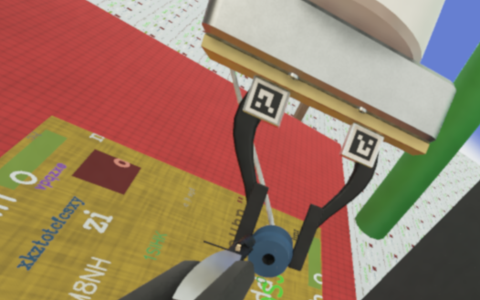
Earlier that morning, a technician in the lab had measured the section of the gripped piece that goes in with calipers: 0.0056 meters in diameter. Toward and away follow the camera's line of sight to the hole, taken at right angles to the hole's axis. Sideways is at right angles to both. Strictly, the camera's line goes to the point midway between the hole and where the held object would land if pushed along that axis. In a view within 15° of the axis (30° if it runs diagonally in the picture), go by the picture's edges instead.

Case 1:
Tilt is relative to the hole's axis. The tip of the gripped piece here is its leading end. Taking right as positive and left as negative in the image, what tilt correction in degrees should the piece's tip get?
-9°
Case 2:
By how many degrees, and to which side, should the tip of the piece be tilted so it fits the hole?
9° to the left
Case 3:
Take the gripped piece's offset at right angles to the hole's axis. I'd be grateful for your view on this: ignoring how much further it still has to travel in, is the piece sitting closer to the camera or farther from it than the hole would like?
closer
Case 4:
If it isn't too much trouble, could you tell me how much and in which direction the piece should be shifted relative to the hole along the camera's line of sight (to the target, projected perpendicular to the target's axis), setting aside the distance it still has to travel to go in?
12 mm away from the camera
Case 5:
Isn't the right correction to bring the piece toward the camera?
No
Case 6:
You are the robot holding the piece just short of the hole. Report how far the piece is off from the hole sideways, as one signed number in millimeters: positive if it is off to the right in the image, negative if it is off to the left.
-10 mm
